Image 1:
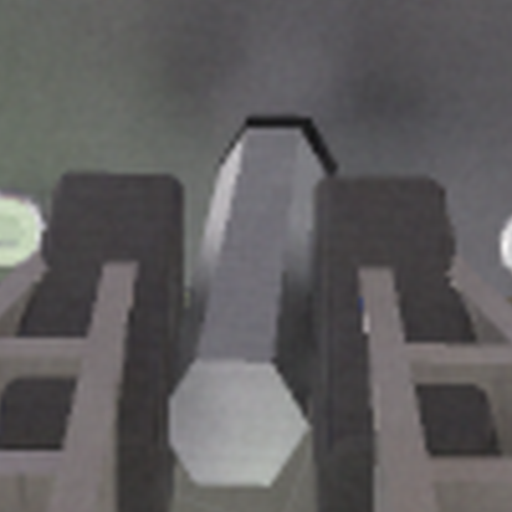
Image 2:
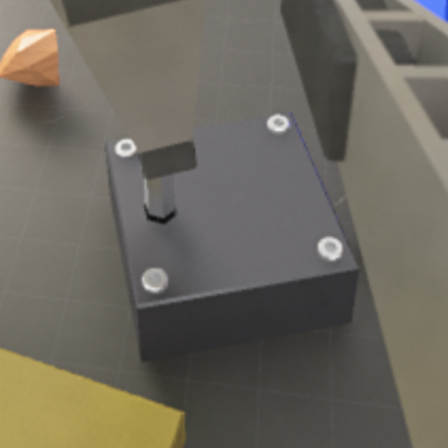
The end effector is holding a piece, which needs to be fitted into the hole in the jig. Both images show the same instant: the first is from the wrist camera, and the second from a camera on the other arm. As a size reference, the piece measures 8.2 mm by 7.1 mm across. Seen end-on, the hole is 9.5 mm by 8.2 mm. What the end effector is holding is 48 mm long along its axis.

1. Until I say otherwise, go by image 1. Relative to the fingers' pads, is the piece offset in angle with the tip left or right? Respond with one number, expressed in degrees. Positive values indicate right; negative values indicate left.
3
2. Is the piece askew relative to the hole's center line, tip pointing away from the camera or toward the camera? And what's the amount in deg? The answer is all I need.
0 degrees
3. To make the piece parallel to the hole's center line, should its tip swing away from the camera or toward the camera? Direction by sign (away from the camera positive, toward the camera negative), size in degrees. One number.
0
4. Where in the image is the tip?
(272, 171)
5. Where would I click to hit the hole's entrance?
(278, 166)
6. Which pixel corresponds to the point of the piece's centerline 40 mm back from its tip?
(241, 368)
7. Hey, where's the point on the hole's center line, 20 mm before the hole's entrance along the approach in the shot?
(266, 248)
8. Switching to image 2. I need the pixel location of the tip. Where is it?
(160, 205)
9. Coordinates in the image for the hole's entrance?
(160, 210)
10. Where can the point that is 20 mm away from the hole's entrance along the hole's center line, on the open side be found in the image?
(158, 158)
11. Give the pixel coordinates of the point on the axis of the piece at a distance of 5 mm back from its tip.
(159, 192)
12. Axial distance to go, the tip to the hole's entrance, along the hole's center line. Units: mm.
1.6 mm
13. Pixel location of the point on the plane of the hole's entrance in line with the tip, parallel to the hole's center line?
(160, 208)
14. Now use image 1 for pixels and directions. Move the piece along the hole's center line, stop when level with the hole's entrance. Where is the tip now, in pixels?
(273, 166)
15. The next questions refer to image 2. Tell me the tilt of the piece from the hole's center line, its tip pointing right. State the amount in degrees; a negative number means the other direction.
0
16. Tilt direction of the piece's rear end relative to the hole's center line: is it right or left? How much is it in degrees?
0 degrees
